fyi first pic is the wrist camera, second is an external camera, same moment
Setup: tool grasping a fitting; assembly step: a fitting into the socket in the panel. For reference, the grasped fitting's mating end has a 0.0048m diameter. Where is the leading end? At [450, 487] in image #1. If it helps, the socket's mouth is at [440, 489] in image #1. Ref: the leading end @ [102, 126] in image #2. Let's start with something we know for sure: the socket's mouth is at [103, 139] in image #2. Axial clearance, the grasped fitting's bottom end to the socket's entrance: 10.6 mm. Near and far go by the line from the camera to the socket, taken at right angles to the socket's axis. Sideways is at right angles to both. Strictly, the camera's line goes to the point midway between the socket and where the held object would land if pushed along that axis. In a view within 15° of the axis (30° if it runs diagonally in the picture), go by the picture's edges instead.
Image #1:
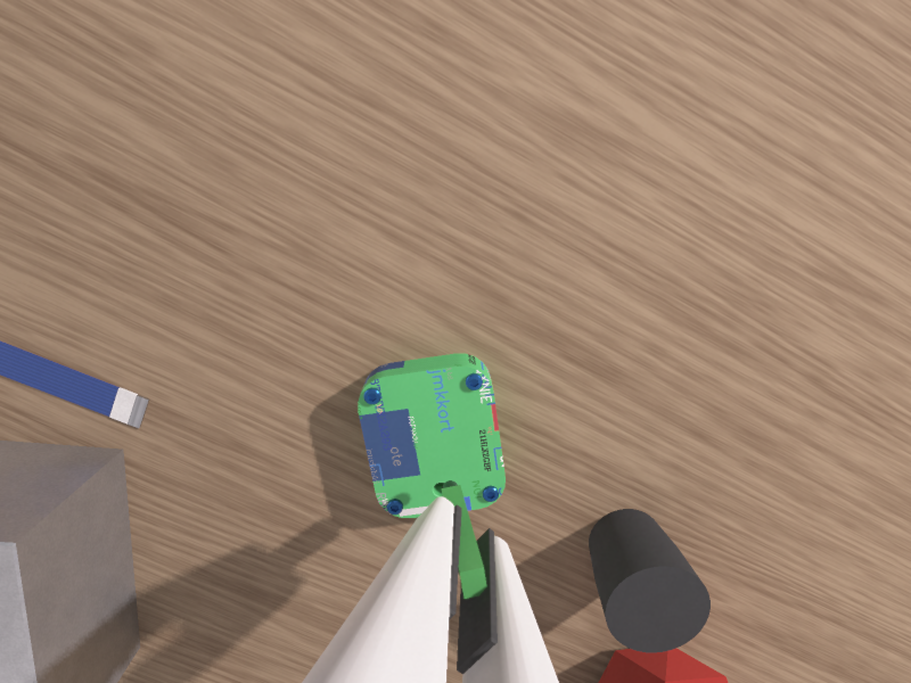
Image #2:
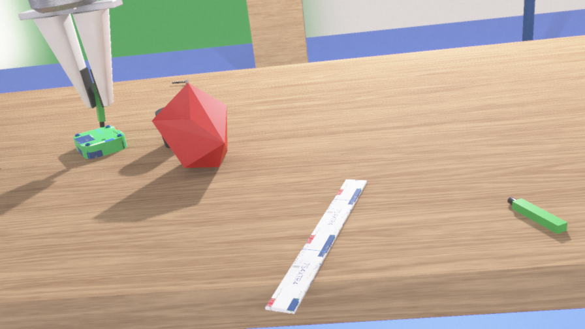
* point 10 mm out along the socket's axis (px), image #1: [440, 507]
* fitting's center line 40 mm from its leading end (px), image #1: [471, 572]
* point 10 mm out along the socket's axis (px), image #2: [100, 130]
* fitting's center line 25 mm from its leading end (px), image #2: [99, 102]
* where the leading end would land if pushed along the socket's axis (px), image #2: [105, 136]
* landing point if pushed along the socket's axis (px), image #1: [449, 469]

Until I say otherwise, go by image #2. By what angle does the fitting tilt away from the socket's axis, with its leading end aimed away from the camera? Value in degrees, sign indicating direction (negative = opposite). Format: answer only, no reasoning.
-2

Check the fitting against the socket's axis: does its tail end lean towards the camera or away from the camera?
away

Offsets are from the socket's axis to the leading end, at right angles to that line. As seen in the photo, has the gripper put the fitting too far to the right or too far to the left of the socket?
It has put it too far to the right.

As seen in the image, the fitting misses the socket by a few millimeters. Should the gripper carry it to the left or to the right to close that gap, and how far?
To the left, 2.4 mm

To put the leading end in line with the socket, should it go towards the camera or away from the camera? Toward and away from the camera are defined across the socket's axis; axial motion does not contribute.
towards

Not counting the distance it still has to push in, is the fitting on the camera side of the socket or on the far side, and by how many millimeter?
On the far side, 7.5 mm.
